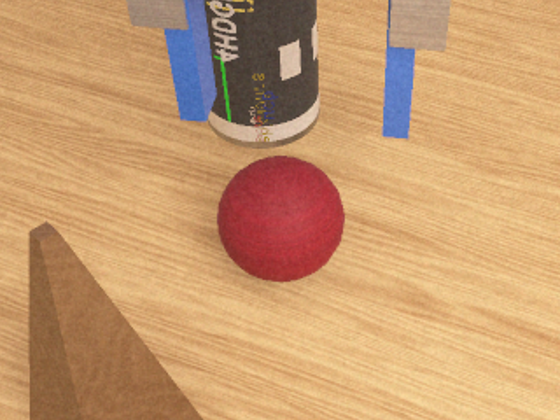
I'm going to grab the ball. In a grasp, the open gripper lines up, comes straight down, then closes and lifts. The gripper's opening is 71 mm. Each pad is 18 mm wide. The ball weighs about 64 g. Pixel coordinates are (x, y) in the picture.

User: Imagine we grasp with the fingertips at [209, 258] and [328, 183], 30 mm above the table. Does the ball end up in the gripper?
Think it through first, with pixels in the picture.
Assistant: Way in: clear.
The fingers overlap it by 29 mm from their tips.
Width at the pads: 58 mm
Once gripped, the pads press on it about 5° from head-on.
Weight: about 64 g
Center of mass: [281, 219], 3 mm horizontally from the middle of where it's gripped
The pads can hold that.
Answer: Yes
